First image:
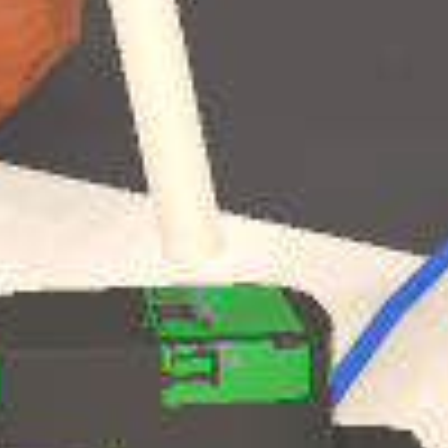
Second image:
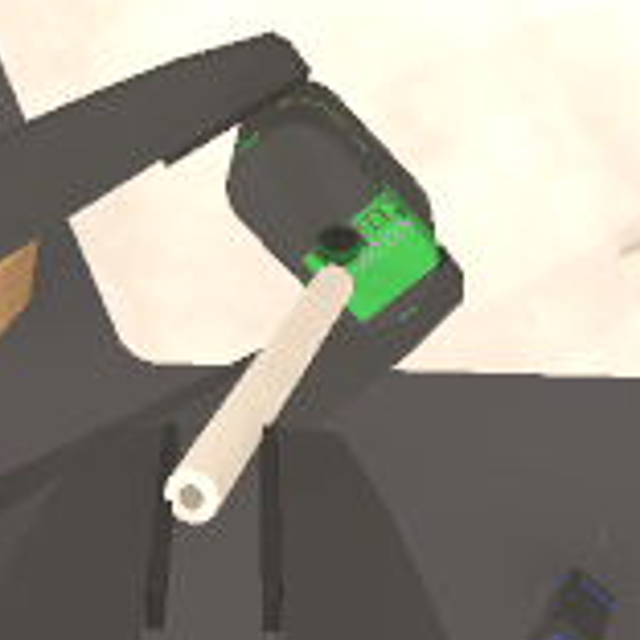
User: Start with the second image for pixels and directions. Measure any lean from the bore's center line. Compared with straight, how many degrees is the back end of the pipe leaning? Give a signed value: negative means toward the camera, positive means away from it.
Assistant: -5°
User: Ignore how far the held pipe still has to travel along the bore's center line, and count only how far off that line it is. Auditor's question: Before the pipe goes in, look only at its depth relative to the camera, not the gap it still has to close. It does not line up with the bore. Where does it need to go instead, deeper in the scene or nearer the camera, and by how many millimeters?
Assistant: Nearer the camera, 2.9 mm
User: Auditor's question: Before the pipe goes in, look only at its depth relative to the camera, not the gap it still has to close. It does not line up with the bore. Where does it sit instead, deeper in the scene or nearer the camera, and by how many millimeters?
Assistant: Deeper in the scene, 2.9 mm
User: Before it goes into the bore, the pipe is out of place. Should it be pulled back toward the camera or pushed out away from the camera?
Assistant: Pulled back
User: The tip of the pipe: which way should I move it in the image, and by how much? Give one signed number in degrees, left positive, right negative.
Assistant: 12°
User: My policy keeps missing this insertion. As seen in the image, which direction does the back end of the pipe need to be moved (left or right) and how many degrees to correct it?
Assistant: Right, 12 degrees
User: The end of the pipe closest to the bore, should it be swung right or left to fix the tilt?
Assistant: It should be swung left.
